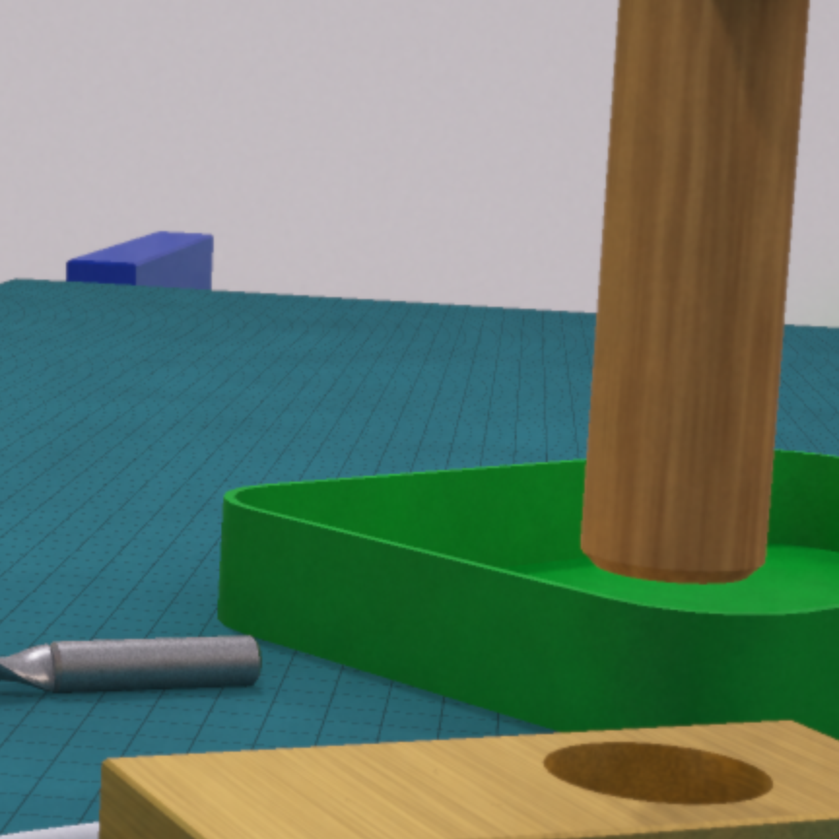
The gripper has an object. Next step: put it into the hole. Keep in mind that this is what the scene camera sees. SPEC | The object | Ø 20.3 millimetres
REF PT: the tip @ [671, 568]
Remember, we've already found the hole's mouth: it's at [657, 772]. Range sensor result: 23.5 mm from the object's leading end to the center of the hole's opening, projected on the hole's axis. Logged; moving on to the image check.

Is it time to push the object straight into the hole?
Yes. It's lined up and straight, so slide it straight in.
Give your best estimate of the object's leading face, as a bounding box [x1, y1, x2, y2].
[595, 554, 747, 584]
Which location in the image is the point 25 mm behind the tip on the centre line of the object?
[687, 345]
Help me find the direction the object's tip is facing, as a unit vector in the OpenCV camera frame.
[-0.05, 0.99, 0.13]
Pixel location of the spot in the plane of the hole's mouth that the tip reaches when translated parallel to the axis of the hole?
[655, 773]
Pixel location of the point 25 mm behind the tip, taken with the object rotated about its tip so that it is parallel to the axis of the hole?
[687, 345]
